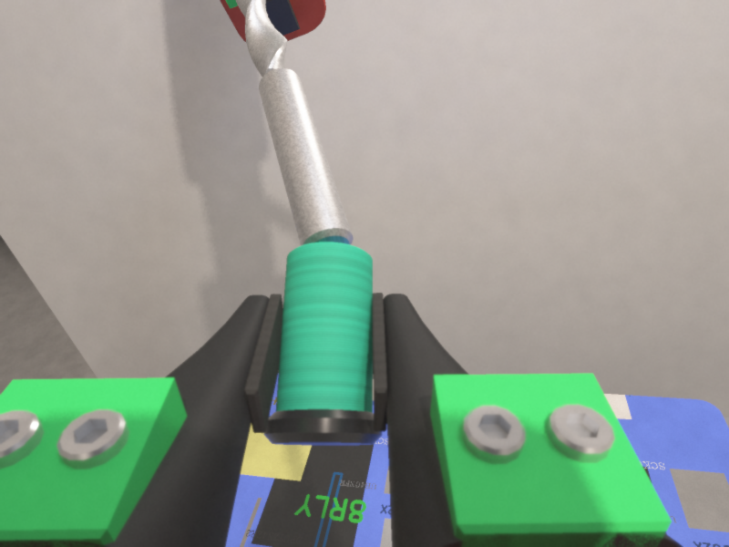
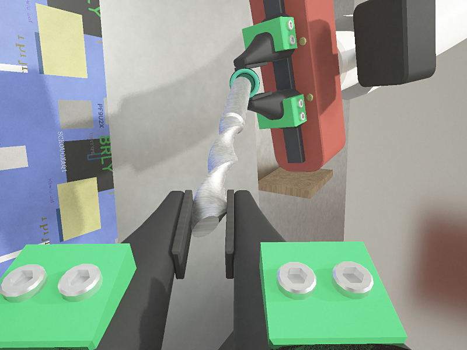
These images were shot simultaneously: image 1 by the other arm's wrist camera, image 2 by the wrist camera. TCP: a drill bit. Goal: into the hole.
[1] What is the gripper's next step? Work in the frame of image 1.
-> Tilt the drill bit's tail end 16.0° right and 9.8° toward the camera, pivoting on its leading end. Shift the drill bit 1.5 mm toward the camera. Then guide it straight in.
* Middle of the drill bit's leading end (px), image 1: [329, 248]
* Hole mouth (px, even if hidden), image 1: [330, 258]
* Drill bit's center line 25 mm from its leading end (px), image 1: [298, 148]
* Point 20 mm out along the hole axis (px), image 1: [333, 161]
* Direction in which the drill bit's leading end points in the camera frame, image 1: [0.29, 0.84, -0.47]
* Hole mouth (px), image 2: [244, 84]
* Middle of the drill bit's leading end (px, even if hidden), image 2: [241, 85]
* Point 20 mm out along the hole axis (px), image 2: [244, 84]
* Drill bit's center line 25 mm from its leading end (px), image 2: [236, 104]
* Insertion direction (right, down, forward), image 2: [0.02, -0.29, 0.96]
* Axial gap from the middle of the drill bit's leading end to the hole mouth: 2.6 mm
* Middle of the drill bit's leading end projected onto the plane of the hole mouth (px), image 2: [241, 85]
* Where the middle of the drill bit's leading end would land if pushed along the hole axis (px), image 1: [328, 262]
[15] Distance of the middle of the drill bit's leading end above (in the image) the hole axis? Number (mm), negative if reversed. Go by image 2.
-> -0.7
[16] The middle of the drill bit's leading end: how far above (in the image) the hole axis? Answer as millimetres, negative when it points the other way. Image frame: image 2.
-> -0.7
